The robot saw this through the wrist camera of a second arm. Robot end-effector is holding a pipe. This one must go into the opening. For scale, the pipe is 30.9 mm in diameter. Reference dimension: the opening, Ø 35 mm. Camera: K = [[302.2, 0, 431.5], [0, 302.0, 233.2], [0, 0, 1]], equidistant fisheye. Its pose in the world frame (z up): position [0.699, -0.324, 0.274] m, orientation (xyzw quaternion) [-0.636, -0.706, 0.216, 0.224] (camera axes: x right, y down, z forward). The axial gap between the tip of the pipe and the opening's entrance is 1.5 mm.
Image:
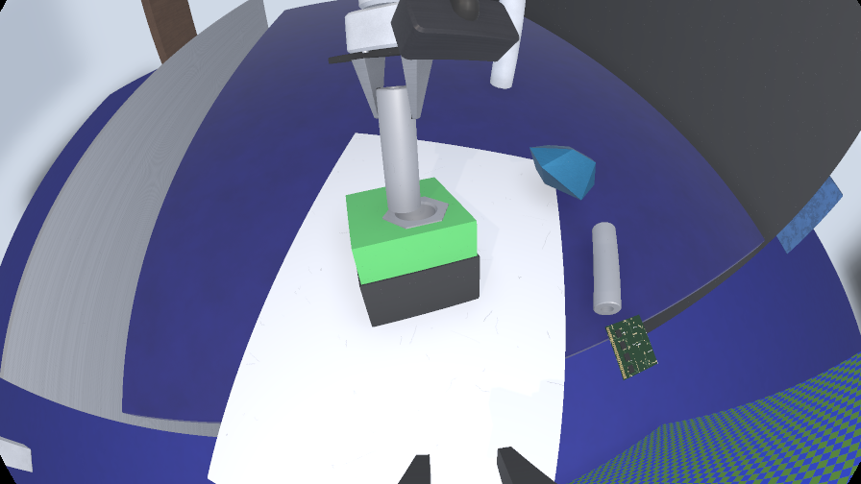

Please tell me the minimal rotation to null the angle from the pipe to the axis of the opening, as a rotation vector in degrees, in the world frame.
[3, -1, 1]
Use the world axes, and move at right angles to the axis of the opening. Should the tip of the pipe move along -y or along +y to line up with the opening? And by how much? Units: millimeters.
+y, 11.8 mm
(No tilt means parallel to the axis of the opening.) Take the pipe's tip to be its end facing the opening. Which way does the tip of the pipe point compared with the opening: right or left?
Left
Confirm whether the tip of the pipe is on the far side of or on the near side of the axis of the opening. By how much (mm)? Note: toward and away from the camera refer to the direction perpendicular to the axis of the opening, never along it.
Far side, 11.1 mm
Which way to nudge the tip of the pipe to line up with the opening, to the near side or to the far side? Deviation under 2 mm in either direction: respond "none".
Near side
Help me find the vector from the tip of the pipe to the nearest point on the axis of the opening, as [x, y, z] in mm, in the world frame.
[7.6, 11.8, 5.2]
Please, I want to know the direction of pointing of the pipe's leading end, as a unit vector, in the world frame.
[0.36, 0.11, -0.93]
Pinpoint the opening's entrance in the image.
[416, 210]
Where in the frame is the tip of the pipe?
[404, 205]
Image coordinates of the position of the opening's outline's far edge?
[414, 202]
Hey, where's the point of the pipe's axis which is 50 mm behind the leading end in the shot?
[399, 154]
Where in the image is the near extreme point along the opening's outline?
[417, 219]
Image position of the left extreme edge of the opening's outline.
[396, 213]
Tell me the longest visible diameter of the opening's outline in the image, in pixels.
39 px
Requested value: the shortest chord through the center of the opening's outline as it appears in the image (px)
17 px
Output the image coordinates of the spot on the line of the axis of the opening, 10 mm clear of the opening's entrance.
[414, 200]
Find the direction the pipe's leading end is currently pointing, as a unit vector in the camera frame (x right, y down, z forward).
[0.04, 0.85, 0.53]
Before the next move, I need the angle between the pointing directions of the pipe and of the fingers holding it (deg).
0°
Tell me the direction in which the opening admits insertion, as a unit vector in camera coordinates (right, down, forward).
[0.09, 0.86, 0.51]
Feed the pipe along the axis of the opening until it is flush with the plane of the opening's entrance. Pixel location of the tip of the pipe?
[404, 206]
